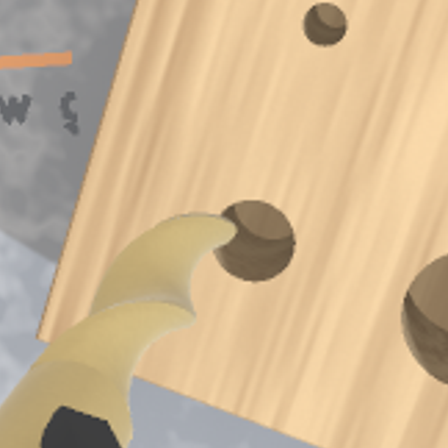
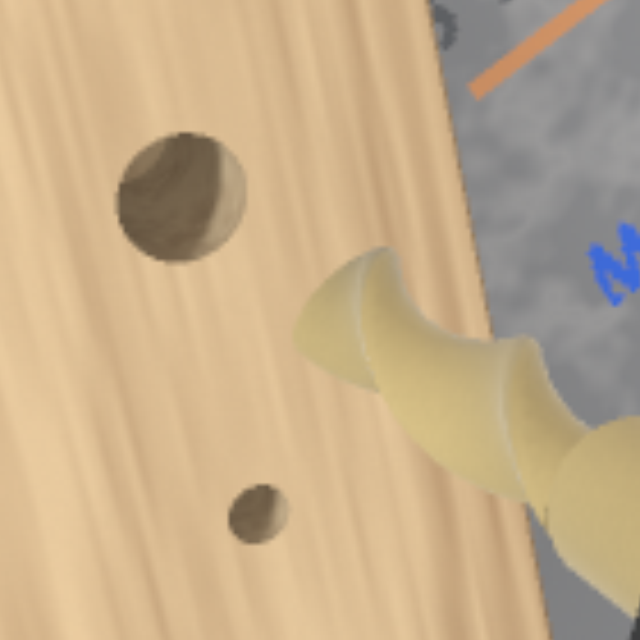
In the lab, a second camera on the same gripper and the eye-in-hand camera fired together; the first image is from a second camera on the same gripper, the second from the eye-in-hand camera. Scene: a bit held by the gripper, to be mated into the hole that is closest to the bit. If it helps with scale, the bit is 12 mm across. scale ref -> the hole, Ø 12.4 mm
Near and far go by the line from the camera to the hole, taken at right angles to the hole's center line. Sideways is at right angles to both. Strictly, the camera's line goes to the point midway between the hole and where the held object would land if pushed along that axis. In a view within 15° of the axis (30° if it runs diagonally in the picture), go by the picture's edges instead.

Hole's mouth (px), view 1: (252, 241)
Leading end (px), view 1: (192, 233)
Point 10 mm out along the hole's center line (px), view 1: (243, 259)
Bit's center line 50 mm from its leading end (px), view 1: (89, 390)
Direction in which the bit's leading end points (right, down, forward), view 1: [0.31, -0.23, 0.92]
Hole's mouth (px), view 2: (182, 198)
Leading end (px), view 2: (345, 300)
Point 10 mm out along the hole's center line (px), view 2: (215, 230)
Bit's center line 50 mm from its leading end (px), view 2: (587, 471)
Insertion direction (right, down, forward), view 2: [-0.42, -0.32, 0.85]
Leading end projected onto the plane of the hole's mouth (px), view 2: (264, 223)
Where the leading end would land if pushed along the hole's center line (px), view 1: (217, 195)

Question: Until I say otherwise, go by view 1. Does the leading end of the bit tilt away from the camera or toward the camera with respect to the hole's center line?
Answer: Toward

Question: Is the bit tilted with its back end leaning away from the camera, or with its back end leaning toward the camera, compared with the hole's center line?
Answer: Away

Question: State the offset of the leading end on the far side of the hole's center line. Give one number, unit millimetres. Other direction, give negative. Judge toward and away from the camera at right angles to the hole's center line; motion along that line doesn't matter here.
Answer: -3

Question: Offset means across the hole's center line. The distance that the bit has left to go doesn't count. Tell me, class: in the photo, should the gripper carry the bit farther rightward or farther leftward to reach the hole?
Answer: It should carry it farther rightward.

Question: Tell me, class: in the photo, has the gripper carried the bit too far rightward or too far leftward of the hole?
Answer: It has carried it too far leftward.

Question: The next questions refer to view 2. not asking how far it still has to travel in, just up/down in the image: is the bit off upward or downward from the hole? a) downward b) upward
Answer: a
